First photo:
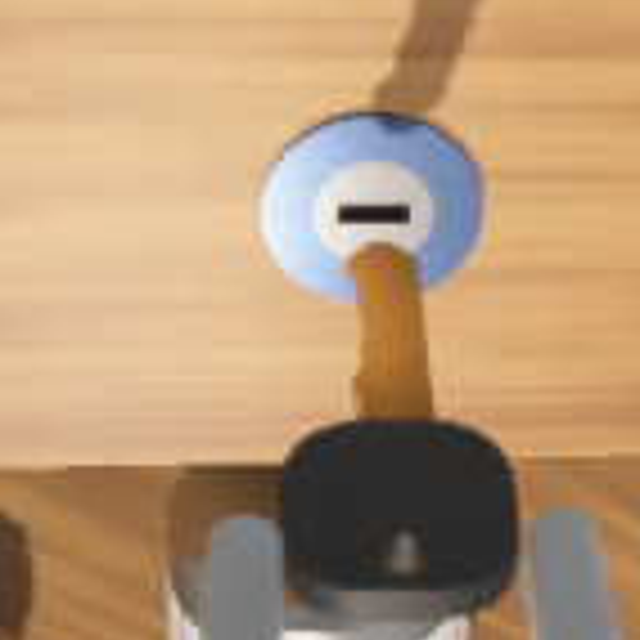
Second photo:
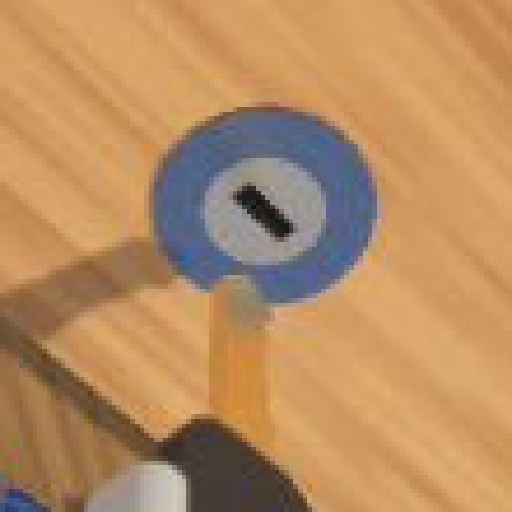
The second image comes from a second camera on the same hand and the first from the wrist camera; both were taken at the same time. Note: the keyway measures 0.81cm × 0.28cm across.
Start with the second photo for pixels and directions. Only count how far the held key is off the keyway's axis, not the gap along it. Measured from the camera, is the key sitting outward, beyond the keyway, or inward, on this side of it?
Outward
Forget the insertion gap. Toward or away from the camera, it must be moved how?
Toward the camera
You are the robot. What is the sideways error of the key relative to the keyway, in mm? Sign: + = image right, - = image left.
-2.3 mm
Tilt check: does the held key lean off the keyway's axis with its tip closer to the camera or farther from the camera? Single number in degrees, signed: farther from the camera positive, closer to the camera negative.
0
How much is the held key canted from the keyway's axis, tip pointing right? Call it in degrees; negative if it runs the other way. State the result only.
0
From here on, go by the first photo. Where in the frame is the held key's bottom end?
(379, 250)
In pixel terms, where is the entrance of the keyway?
(373, 213)
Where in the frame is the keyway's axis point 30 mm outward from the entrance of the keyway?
(385, 390)
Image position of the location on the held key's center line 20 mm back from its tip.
(388, 375)
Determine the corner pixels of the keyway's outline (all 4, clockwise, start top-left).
(337, 203), (410, 202), (409, 223), (336, 224)
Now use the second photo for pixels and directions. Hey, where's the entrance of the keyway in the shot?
(264, 212)
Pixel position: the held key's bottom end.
(243, 287)
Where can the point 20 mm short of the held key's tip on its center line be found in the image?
(244, 405)
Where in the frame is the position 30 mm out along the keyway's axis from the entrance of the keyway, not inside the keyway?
(268, 379)
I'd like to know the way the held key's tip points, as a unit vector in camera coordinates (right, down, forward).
[0.00, -0.67, 0.74]
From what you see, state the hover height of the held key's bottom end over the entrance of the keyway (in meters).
0.0115
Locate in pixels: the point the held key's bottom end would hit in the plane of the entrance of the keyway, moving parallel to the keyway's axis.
(243, 228)
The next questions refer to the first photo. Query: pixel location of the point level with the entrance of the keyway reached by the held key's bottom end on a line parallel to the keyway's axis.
(375, 190)
